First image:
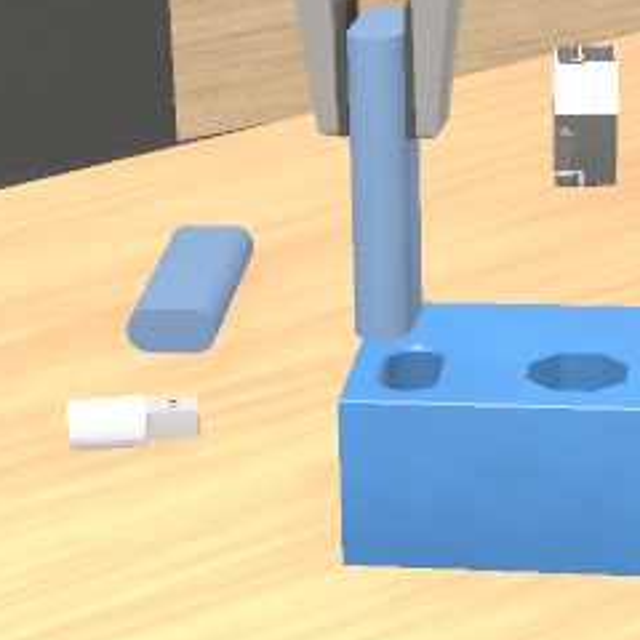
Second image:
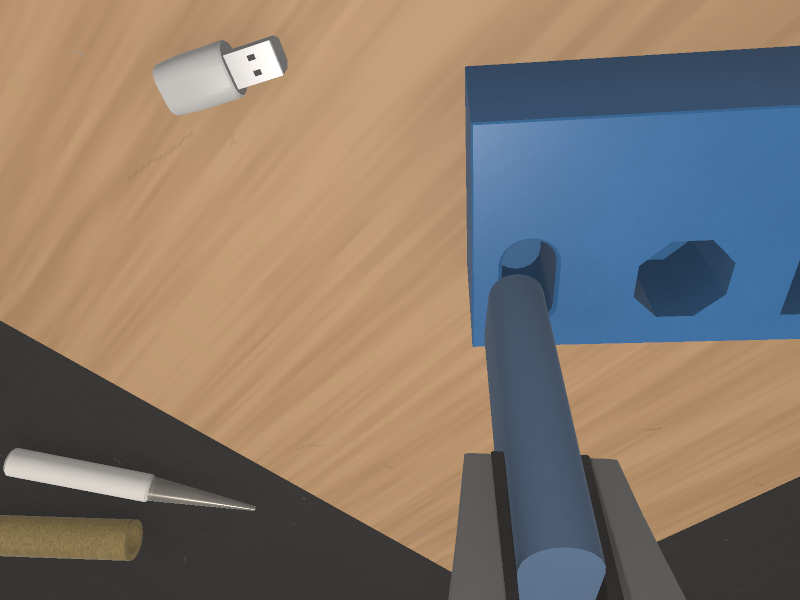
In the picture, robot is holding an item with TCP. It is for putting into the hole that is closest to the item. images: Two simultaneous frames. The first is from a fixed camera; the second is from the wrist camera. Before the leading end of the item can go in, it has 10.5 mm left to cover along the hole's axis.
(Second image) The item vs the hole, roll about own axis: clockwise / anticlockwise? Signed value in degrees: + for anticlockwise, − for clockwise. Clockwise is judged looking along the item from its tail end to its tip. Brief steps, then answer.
Across its tip, its midline runs from (486, 316) to (539, 318)
Matched to the hole, that would run from (486, 317) to (539, 316)
So it's rolled about 5° clockwise
So: -5
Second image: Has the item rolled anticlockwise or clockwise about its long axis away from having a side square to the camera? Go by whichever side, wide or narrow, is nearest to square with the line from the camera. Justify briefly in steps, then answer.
Across its tip, its midline runs from (486, 316) to (539, 318)
Square to the camera, that would run from (486, 321) to (539, 313)
So it's rolled about 13° clockwise
So: Clockwise
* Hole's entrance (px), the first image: (411, 367)
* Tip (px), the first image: (388, 320)
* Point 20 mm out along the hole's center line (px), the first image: (410, 275)
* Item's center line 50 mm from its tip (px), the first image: (383, 81)
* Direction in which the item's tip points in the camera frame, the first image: [0.05, 0.88, 0.47]
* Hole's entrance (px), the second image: (528, 285)
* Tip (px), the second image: (512, 317)
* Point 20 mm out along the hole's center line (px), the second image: (539, 342)
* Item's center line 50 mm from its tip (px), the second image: (543, 519)
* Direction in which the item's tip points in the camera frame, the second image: [0.05, -0.60, 0.80]
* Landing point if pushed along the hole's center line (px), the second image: (508, 288)
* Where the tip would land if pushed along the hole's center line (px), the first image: (390, 368)
